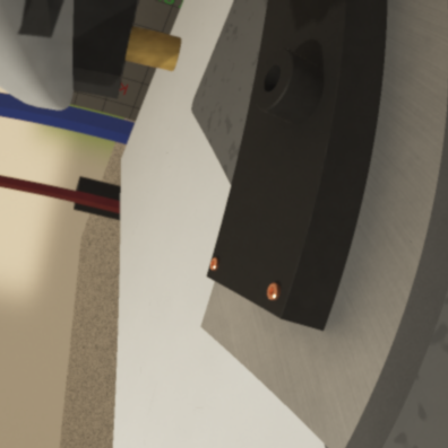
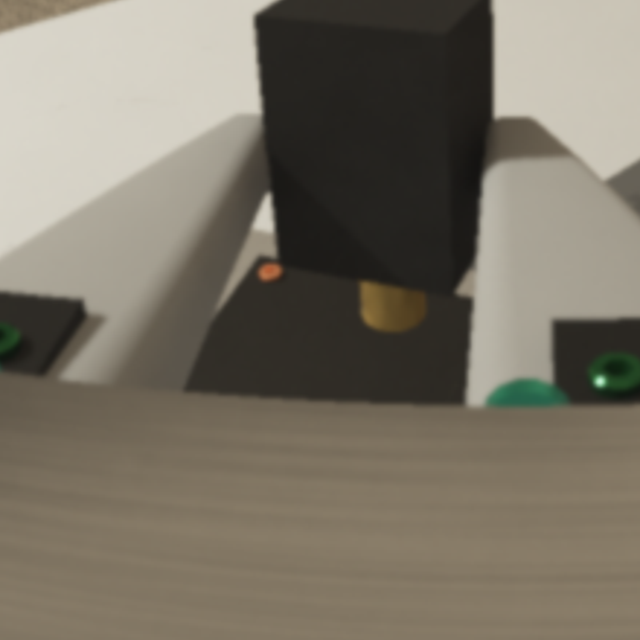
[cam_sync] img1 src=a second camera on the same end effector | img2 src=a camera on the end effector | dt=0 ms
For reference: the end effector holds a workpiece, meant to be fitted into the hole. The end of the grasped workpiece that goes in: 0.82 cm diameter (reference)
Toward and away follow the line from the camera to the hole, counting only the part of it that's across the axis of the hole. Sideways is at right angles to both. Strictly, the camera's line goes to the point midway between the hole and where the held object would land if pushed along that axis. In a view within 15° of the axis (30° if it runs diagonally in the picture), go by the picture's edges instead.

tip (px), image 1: (177, 54)
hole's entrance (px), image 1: (272, 78)
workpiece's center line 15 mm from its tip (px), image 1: (107, 39)
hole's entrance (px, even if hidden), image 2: (509, 406)
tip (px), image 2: (394, 314)
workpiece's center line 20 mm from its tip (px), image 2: (385, 177)
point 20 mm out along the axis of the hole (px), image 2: (506, 313)
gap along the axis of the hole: 30.2 mm
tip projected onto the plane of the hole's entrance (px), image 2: (413, 459)
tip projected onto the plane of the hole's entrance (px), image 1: (294, 104)

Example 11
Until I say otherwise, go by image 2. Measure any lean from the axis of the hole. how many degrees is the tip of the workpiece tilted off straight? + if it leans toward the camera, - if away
+9°

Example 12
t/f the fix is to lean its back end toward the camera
true

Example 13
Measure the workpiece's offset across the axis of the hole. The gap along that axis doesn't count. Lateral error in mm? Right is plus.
-15.0 mm

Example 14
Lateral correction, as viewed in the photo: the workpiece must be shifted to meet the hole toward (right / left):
Right

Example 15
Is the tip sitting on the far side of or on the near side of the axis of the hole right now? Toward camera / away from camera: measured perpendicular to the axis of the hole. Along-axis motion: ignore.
near side

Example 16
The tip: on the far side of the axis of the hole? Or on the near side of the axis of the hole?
near side

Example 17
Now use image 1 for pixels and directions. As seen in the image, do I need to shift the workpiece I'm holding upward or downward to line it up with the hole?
upward

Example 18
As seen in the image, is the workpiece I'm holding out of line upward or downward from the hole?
downward
